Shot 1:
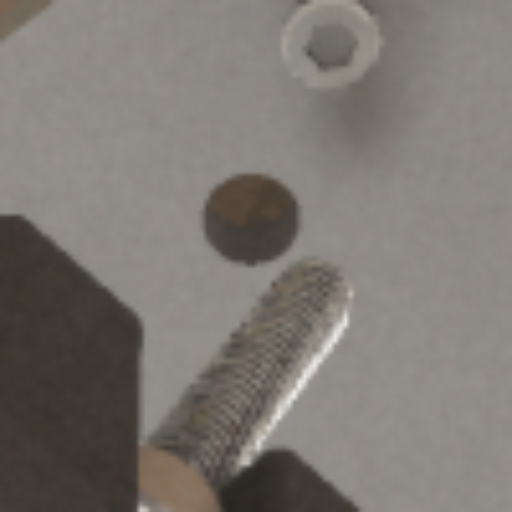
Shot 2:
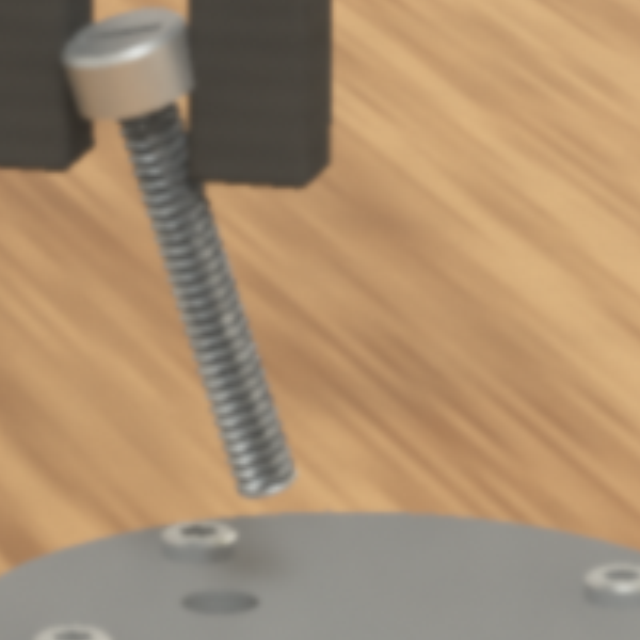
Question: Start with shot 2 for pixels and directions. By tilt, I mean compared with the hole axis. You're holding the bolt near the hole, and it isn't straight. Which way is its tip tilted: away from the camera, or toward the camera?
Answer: away
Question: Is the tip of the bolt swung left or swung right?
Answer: It's swung right.
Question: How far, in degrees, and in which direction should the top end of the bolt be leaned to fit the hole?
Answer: 17° to the right
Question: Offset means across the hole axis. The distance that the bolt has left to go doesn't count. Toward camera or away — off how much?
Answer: 0.8 mm away from the camera.
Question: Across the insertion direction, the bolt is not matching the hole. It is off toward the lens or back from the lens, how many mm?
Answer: Back from the lens, 0.8 mm.
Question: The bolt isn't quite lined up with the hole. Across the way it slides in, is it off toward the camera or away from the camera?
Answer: away
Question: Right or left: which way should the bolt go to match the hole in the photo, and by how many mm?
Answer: Left, 3.7 mm
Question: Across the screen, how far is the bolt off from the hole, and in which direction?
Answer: 3.7 mm to the right
